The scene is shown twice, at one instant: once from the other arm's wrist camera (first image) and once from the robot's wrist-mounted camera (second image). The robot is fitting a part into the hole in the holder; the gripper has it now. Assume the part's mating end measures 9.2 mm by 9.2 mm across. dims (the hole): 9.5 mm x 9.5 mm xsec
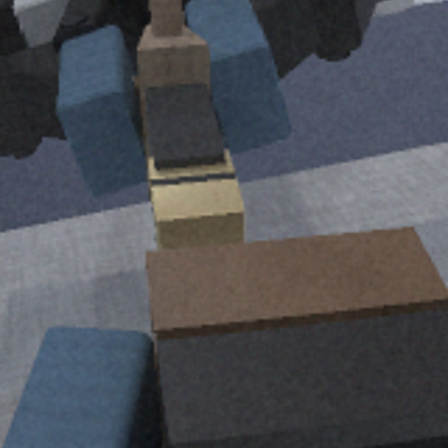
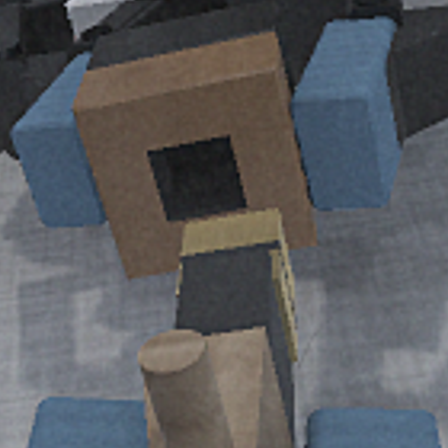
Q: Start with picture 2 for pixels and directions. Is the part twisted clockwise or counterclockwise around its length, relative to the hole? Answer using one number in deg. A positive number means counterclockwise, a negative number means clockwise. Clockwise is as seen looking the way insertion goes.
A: -1
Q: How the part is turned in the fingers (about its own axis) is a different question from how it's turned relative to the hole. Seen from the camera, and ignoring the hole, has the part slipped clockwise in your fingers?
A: No
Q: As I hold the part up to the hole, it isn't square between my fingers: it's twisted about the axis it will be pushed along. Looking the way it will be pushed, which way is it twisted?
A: Counterclockwise
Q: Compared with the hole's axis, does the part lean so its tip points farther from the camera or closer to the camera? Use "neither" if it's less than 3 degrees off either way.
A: neither
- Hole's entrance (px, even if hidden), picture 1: [279, 341]
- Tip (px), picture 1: [202, 251]
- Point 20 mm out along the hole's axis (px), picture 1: [246, 225]
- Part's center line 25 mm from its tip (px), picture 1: [180, 139]
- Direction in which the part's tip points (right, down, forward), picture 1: [0.21, 0.52, -0.83]
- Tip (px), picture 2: [240, 253]
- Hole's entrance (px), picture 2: [197, 180]
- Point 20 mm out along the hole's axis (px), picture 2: [187, 277]
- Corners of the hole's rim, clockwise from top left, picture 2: [146, 151], [229, 134], [248, 208], [167, 223]
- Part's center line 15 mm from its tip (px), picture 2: [237, 343]
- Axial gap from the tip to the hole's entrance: 16.5 mm
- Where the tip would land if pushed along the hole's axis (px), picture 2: [243, 175]
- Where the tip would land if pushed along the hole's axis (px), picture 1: [224, 352]
